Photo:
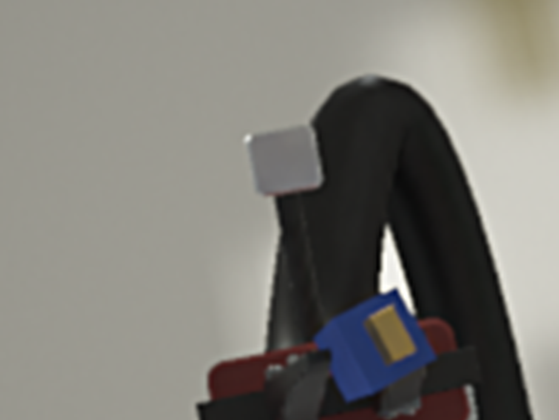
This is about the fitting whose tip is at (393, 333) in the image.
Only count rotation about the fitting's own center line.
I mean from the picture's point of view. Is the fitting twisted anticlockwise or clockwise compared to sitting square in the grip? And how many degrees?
17 degrees anticlockwise
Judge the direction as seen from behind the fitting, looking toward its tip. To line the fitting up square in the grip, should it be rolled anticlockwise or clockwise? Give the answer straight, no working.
Anticlockwise
